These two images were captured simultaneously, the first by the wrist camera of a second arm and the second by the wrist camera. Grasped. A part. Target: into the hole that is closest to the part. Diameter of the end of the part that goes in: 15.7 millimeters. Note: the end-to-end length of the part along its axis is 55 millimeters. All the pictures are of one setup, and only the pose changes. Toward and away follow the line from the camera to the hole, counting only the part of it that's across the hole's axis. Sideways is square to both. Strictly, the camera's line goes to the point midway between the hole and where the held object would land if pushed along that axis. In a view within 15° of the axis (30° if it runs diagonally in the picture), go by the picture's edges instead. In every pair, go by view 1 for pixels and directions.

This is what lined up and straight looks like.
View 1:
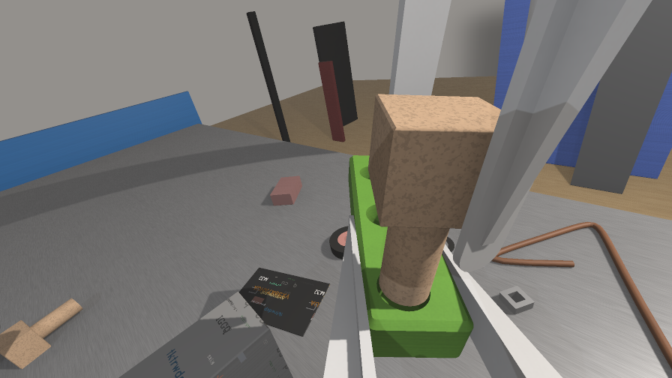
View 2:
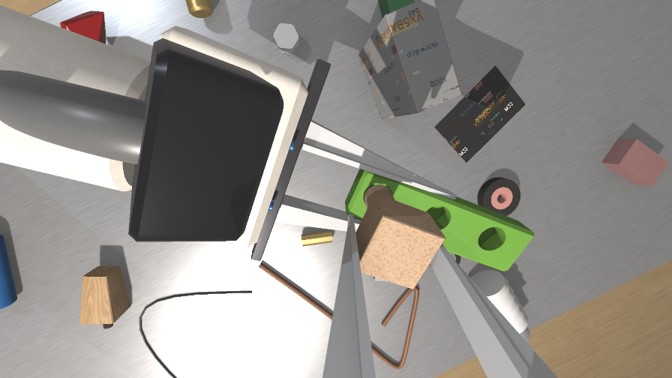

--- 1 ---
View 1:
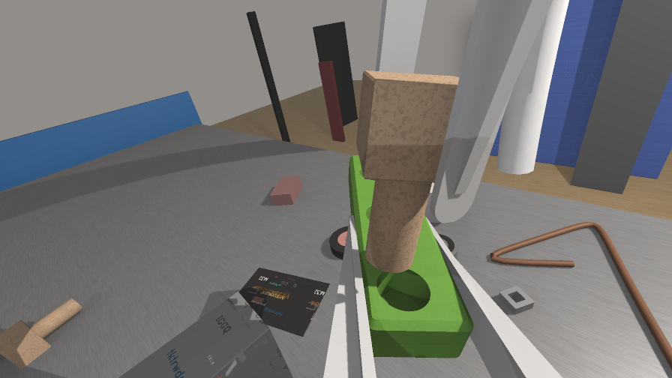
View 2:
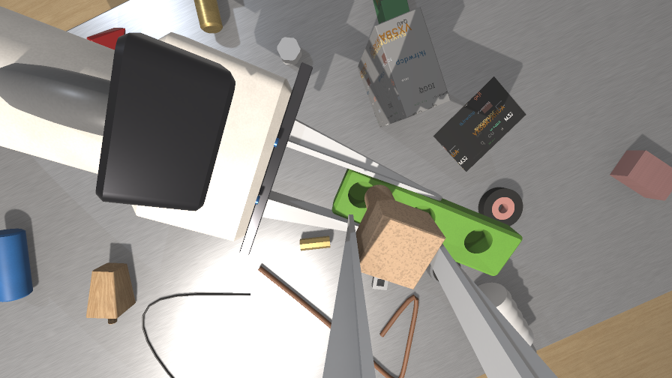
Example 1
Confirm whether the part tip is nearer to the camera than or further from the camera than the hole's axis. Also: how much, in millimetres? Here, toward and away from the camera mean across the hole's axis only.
further, 6 mm

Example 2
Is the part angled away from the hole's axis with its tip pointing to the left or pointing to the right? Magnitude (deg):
0°

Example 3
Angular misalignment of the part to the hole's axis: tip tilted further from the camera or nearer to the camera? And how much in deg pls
nearer, 5°
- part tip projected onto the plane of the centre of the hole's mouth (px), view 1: (386, 268)

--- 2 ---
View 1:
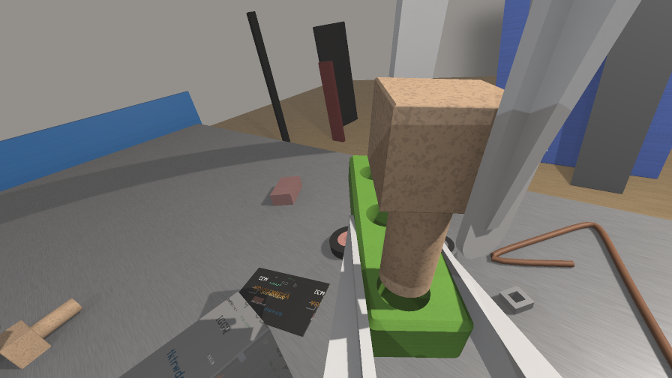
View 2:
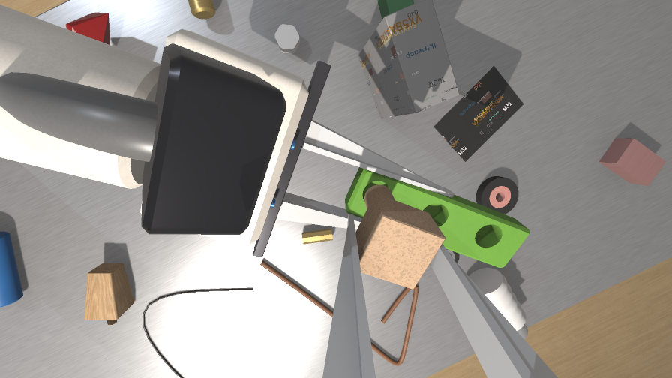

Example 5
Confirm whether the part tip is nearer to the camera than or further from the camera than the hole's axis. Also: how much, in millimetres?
0 mm

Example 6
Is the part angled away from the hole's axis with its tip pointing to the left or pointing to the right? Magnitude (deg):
0°

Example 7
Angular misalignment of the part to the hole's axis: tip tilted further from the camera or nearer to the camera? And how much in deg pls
0°
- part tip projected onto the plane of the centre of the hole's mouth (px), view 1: (401, 288)

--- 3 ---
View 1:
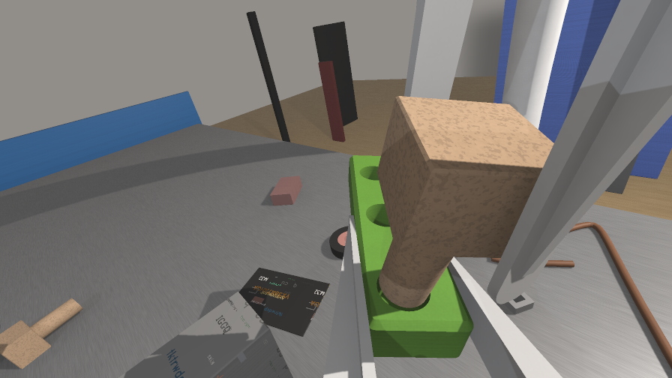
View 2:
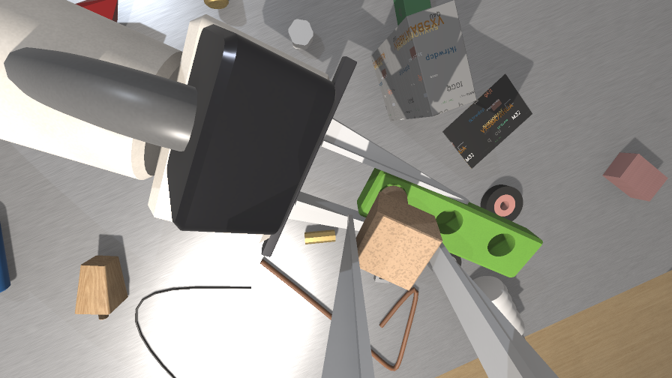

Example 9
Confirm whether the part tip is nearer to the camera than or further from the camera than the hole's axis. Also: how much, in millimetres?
0 mm

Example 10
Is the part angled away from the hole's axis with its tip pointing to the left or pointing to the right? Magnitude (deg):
left, 7°

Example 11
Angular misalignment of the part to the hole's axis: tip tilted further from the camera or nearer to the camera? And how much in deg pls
further, 8°
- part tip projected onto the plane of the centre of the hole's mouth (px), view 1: (402, 286)

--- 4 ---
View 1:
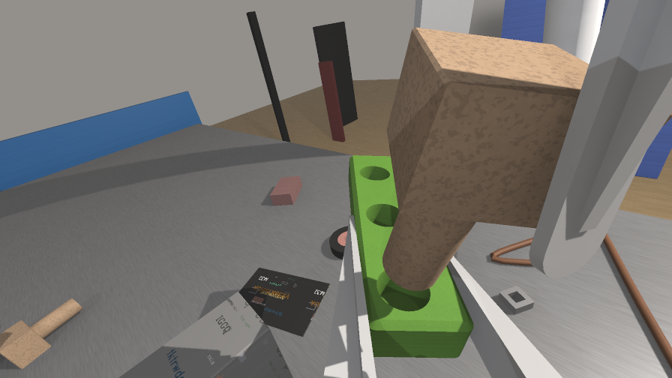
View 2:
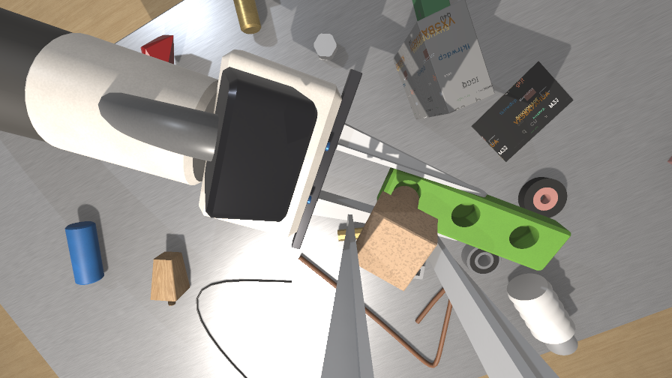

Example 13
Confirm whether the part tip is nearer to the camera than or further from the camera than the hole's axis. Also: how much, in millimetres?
nearer, 4 mm

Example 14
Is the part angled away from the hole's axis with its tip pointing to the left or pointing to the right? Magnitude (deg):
left, 8°

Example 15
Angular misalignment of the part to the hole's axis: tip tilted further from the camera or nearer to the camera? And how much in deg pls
further, 9°
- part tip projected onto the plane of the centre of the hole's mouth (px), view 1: (402, 297)
